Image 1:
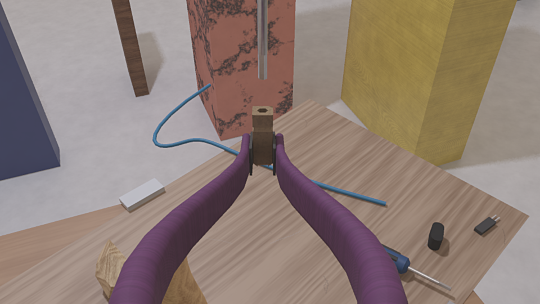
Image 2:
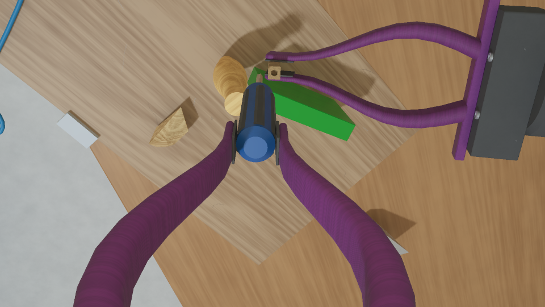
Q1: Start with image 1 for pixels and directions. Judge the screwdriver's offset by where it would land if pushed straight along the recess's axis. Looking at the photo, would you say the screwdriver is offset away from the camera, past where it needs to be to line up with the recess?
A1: Yes
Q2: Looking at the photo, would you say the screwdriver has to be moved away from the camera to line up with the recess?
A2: No
